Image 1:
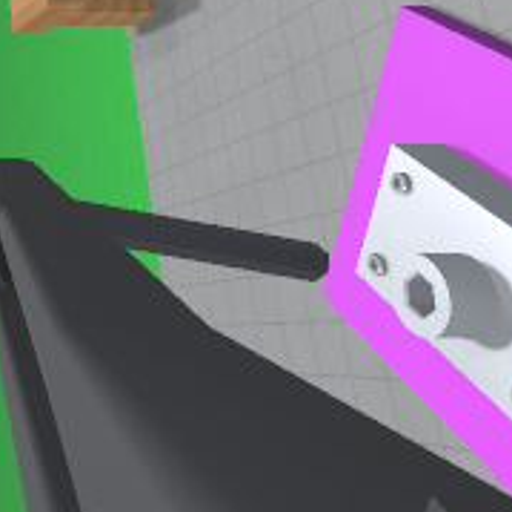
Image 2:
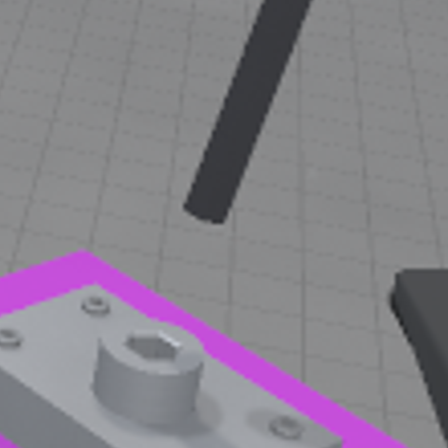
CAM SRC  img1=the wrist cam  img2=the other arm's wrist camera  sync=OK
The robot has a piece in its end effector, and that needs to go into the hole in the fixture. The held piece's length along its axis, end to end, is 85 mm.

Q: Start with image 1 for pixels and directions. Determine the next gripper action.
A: Swing the piece's rear end 8.8° down in the image and 9.1° farther from the camera, pivoting on its tip. Shift the piece 5.3 mm down in the image and 3.1 mm farther from the camera. Then slide it straight in.
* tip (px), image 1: (317, 262)
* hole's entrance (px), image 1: (418, 295)
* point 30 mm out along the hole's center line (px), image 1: (243, 294)
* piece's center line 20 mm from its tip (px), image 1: (209, 243)
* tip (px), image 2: (204, 215)
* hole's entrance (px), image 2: (153, 345)
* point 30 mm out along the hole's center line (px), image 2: (191, 148)
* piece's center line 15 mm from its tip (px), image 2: (243, 113)
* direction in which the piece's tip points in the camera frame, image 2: [-0.29, 0.91, 0.31]
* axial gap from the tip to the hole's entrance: 18.3 mm
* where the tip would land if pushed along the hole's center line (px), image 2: (180, 331)
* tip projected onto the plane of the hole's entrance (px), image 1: (426, 263)
